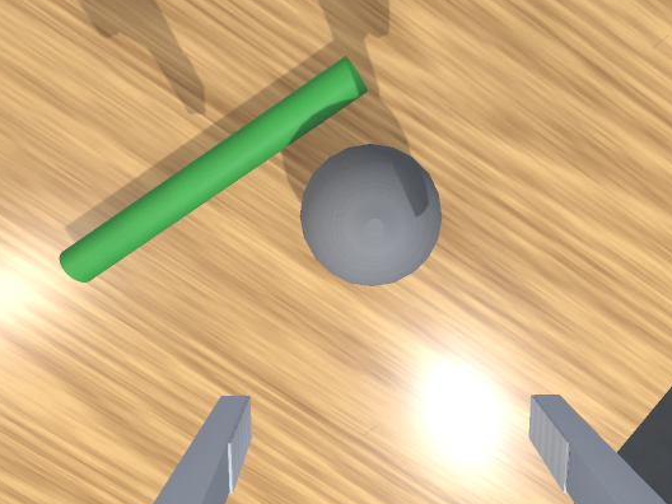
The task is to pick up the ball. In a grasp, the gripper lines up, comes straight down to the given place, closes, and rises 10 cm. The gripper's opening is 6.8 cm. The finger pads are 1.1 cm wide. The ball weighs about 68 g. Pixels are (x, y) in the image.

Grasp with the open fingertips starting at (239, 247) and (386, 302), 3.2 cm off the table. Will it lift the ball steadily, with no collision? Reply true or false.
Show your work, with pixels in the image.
Way in: clear.
The fingers overlap it by 0.9 cm from their tips.
They only catch its edge, so the first finger pushes it aside.
Answer: false
